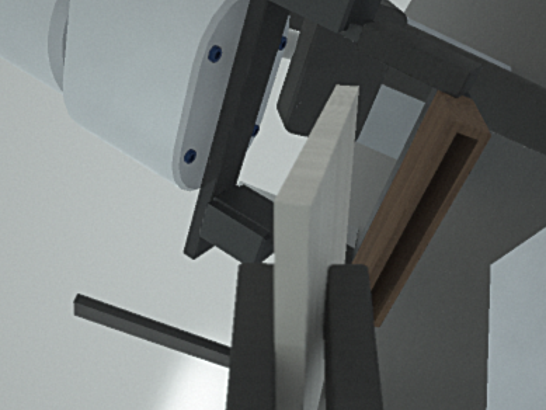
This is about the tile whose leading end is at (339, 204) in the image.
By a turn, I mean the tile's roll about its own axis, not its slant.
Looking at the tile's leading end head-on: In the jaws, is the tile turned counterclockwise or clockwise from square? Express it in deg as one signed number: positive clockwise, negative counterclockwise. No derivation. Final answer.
0
